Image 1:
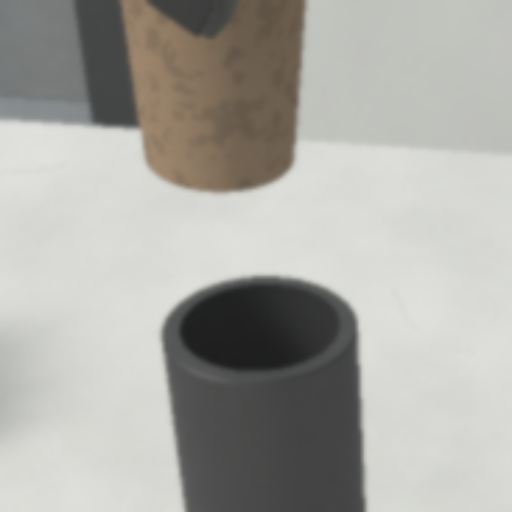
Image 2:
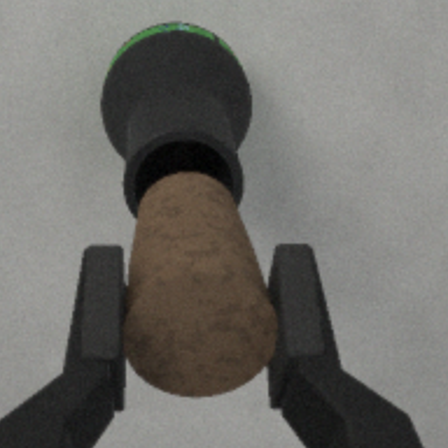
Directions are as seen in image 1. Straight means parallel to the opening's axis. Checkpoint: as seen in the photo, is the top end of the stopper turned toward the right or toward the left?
right
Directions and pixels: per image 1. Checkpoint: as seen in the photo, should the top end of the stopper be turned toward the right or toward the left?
left
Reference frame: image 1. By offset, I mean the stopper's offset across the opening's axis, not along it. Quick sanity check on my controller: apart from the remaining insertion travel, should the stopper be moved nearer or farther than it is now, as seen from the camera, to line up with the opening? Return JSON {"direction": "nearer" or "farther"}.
{"direction": "nearer"}
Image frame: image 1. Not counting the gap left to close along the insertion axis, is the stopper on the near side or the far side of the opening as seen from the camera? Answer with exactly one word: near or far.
far
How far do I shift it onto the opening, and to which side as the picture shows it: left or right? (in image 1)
3.3 mm to the right
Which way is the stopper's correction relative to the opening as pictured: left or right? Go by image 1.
Right
